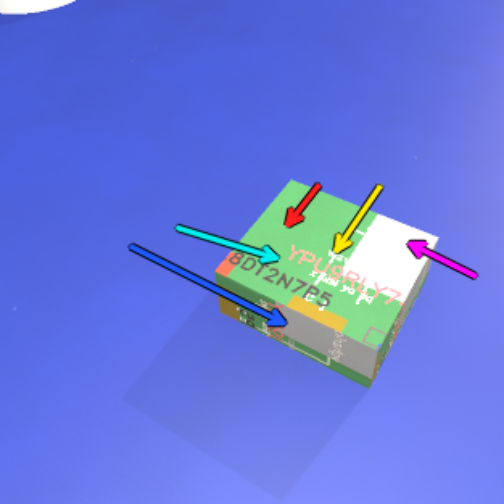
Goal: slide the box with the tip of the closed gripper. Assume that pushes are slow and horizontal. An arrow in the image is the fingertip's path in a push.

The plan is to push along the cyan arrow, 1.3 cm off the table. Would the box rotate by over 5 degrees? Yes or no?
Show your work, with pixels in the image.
The push goes from (178, 228) to (276, 258).
In the image, it goes mostly right.
The center of mass is at (326, 275).
The push's line passes through the center of mass.
Pushing right, through the center of mass, slides it with almost no turn.
Answer: No
